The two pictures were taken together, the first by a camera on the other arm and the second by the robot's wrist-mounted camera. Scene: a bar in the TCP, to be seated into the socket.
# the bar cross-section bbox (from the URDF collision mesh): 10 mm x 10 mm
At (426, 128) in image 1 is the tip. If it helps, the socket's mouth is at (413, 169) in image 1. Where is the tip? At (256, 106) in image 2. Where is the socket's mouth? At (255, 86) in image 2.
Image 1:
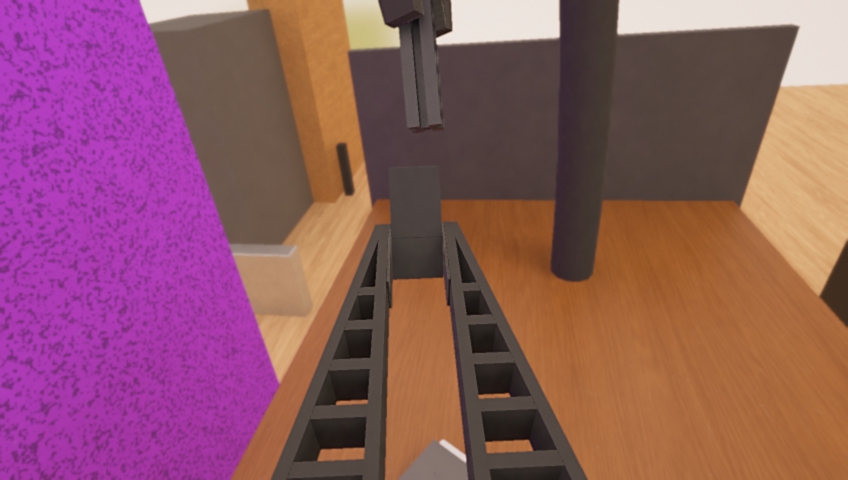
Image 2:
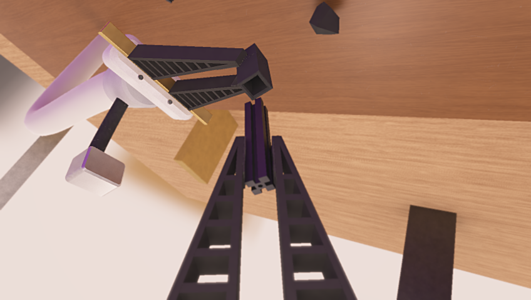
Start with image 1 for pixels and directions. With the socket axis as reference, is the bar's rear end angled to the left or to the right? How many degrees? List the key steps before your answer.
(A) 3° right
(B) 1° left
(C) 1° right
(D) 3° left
Tip at (426, 128)
30 mm back along its center line: (417, 28)
If it were straight, that would be at (422, 29)
The difference has a component of 5.0 px to the left
At about 3.31 px/mm, that's 5.0 / 3.31 = 1.5 mm
Its rear end leans asin(1.5 / 30) = 3° that way, so its tip points to the right
Answer: D

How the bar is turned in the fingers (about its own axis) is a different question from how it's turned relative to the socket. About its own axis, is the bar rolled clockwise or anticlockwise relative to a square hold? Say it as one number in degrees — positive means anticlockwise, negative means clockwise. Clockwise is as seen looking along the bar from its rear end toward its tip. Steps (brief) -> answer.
Across its tip, its midline runs from (410, 130) to (442, 126)
Square in the fingers, that would run from (412, 131) to (440, 125)
So it's rolled about 24° anticlockwise
Answer: 24

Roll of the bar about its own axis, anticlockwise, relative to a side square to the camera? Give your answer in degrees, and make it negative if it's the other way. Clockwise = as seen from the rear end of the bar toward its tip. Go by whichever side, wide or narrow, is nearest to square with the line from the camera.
-8

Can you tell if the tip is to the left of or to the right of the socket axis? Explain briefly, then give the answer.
Tip at (426, 128), socket at (413, 169)
Gap along the axis ≈ 11.7 mm
Pushed straight in, it lands at (428, 167)
Its miss has a component of 14.2 px to the right
Scale that way ≈ 3.24 px/mm
Offset = 14.2 / 3.24 = 4.4 mm
Answer: Right

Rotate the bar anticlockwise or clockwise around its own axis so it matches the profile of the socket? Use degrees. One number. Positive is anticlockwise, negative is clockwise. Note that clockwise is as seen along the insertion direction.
10

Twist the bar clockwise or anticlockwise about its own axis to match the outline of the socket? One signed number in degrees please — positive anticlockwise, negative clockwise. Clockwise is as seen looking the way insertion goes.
10

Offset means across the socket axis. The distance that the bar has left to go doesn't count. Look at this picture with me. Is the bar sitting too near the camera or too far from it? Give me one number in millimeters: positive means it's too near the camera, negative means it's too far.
+3.5 mm

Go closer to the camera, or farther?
Farther.
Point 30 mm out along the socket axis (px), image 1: (410, 72)
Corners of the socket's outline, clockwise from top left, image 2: (243, 85), (257, 75), (267, 88), (253, 96)
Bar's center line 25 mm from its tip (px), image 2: (257, 136)
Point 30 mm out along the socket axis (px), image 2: (259, 120)
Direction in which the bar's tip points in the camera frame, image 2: [-0.05, -0.70, 0.71]
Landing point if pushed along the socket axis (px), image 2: (254, 94)
